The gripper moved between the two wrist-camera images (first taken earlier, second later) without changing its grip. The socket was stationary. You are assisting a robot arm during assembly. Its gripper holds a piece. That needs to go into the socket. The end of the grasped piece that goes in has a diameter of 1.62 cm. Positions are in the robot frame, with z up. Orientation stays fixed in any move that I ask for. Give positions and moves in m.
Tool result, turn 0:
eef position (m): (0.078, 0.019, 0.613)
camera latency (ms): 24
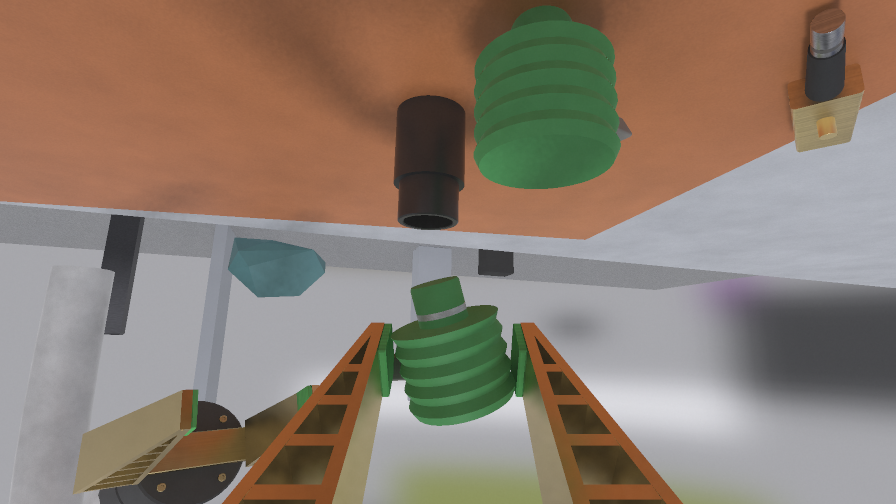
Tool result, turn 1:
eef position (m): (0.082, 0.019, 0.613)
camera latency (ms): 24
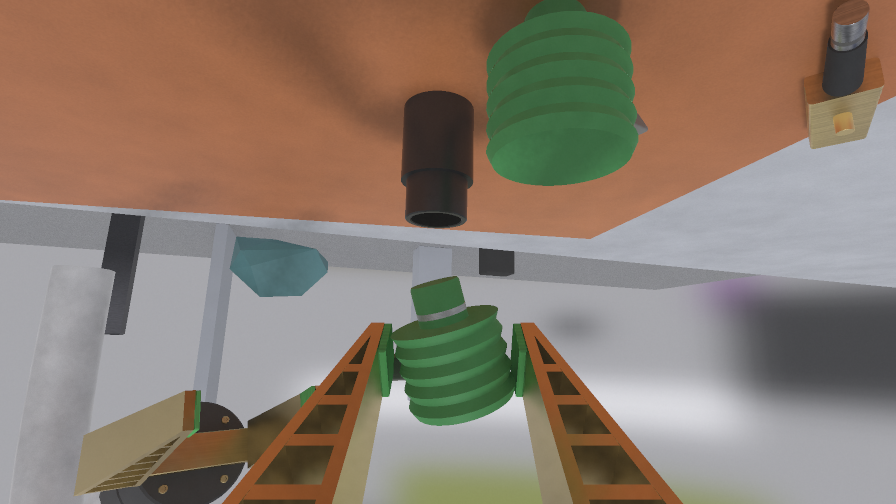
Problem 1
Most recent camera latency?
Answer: 24 ms
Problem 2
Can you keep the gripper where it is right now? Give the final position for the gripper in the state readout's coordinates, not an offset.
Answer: (0.082, 0.019, 0.613)
